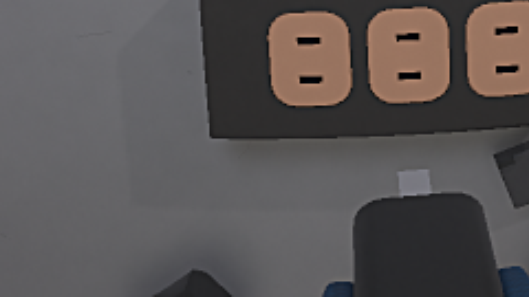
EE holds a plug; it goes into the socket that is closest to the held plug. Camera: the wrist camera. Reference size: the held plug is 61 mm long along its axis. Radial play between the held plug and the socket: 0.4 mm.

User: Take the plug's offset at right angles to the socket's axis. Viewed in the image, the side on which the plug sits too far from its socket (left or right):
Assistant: Left
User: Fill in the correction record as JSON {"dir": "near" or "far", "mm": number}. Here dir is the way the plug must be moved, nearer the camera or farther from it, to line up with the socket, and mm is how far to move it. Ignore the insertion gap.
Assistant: {"dir": "near", "mm": 4.0}
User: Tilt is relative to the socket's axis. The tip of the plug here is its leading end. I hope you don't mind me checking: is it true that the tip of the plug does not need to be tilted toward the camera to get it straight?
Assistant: Yes
